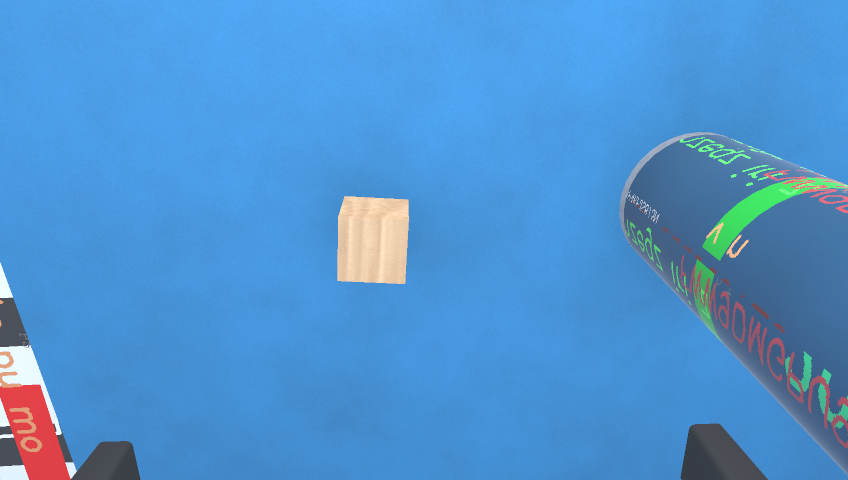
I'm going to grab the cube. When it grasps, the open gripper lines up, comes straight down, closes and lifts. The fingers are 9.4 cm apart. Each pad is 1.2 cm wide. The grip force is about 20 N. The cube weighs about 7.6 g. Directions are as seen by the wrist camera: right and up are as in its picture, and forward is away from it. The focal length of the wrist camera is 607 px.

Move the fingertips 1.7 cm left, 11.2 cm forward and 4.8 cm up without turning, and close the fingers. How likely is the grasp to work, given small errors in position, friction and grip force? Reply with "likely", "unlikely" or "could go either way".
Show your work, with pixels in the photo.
Open fingertips: [239, 215] and [502, 209]
Their height above the table: 0.7 cm
Way in: clear.
The fingers overlap it by 1.6 cm from their tips.
Width at the pads: 2.3 cm
Once gripped, the pads press on it head-on.
Weight: about 7.6 g
Center of mass: [374, 238], 0.9 cm horizontally from the middle of where it's gripped
The pads can hold that.
Answer: likely

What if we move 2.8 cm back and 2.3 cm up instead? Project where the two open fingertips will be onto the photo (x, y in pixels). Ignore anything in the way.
[29, 373] and [780, 353]

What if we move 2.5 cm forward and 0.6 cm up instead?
[194, 395] and [634, 383]

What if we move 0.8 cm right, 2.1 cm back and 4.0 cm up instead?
[123, 234] and [807, 219]
